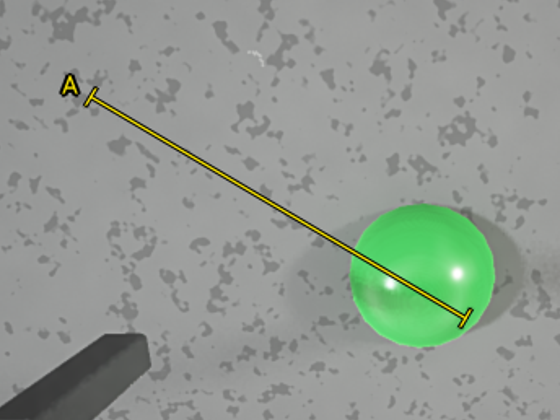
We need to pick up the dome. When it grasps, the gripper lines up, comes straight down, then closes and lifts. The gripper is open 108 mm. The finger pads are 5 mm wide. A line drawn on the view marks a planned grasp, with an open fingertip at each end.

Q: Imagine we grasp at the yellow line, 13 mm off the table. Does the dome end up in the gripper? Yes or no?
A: No
